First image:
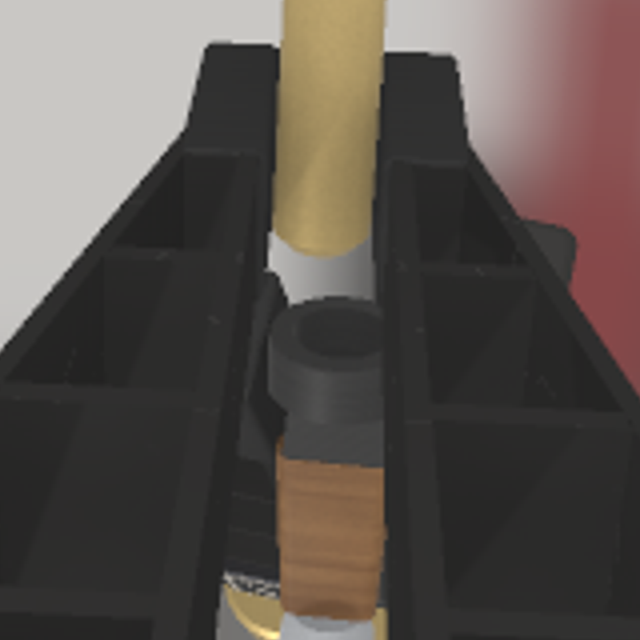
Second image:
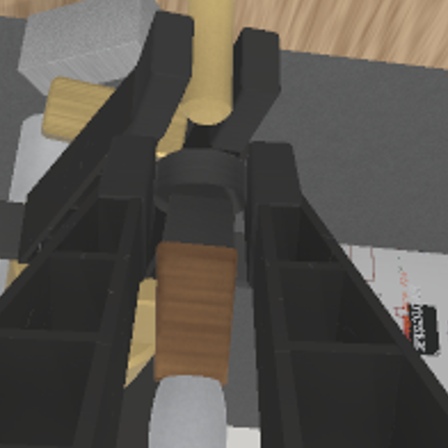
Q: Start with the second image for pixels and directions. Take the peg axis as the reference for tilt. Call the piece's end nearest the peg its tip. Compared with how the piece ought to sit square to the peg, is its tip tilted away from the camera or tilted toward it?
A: Away from the camera

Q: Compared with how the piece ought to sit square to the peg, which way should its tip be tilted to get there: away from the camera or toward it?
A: Toward it

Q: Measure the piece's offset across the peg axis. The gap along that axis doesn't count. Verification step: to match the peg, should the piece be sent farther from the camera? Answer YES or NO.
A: YES

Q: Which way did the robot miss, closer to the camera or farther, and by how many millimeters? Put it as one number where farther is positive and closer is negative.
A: -14 mm

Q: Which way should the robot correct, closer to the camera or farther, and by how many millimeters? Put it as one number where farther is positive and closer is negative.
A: +14 mm
